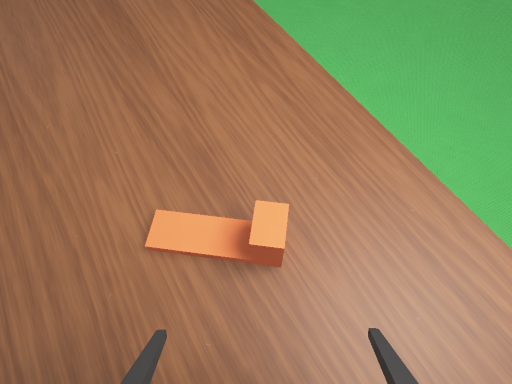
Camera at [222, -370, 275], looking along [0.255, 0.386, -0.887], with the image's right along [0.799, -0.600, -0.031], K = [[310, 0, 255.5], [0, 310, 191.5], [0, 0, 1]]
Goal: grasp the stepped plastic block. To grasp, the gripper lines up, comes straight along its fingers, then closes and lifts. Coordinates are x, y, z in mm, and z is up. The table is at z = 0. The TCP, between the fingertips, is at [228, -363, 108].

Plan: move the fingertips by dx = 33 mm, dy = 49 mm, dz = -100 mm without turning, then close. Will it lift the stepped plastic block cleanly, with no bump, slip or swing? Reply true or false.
false

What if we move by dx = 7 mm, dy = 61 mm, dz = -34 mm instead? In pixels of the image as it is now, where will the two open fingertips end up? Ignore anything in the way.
[145, 250] and [292, 248]
